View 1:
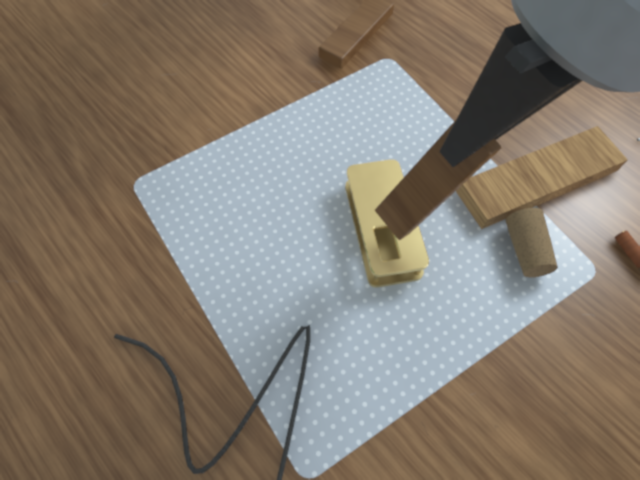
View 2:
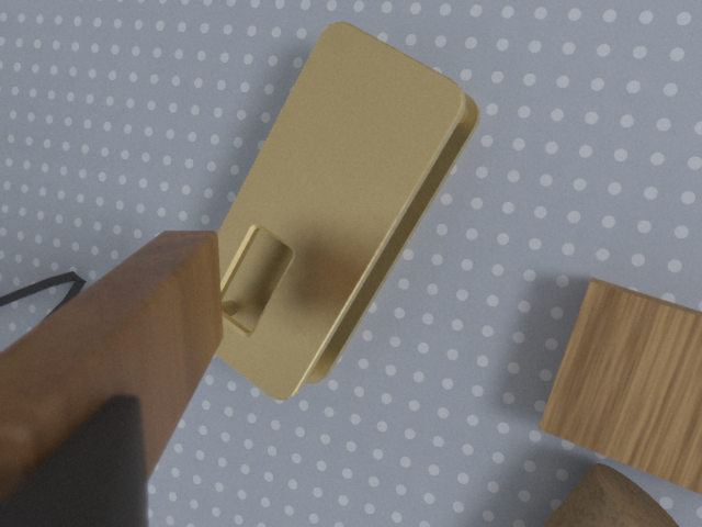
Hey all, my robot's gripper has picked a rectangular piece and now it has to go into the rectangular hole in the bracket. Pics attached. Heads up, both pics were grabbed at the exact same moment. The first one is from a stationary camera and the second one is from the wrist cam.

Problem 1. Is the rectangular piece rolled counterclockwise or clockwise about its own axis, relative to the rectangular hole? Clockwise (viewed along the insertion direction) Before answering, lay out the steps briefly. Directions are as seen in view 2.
Across its leading end, its midline runs from (168, 286) to (217, 286)
Matched to the rectangular hole, that would run from (170, 274) to (215, 298)
So it's rolled about 30° counterclockwise
Final answer: counterclockwise
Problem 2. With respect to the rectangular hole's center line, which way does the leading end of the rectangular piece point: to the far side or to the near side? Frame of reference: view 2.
far side
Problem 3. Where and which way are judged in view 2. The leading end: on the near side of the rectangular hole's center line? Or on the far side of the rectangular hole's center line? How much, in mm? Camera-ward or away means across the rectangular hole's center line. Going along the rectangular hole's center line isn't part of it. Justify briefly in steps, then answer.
View 2: leading end at (193, 286), rectangular hole at (251, 281)
View 1: leading end at (391, 222), rectangular hole at (386, 242)
Let g be the gap along the axis, d the offset away from view 2's camera, and s the offset downward in view 2
s ≈ -0.8 mm
In view 2 it looks 13.6 mm out along the axis: 0.49 g + 0.87 d = 13.6
In view 1 it looks 14.1 mm out along the axis: 0.47 g - 0.82 d - 0.33 s = 14.1
Solving: g = 28.6 mm, d = -0.5 mm
Final answer: 0.5 mm to the near side
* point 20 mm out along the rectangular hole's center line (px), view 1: (390, 229)
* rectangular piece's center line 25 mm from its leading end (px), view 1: (411, 202)
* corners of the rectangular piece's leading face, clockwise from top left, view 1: (374, 210), (385, 204), (408, 233), (398, 240)
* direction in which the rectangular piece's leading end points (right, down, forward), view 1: [-0.40, 0.49, 0.78]
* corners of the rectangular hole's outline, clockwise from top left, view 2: (255, 224), (294, 251), (247, 336), (210, 308)
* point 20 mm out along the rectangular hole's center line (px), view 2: (211, 287)
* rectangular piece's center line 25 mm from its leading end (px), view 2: (164, 321)
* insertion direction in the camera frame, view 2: [0.36, -0.05, 0.93]
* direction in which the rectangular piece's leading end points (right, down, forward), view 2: [0.01, -0.25, 0.97]
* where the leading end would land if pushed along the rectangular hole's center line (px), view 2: (252, 278)
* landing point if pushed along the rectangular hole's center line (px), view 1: (386, 241)
